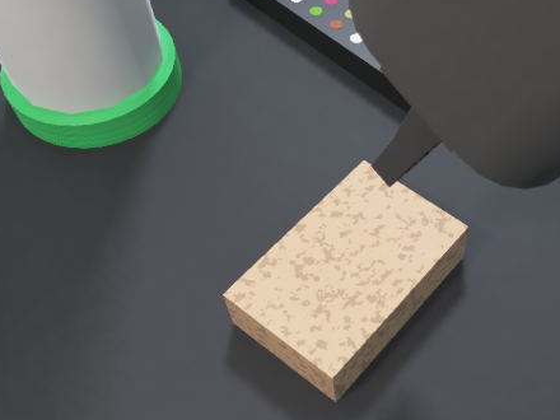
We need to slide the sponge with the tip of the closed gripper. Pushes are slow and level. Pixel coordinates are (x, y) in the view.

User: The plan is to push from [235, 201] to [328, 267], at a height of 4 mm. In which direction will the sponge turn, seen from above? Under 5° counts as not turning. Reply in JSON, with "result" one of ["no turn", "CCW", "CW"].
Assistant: {"result": "no turn"}
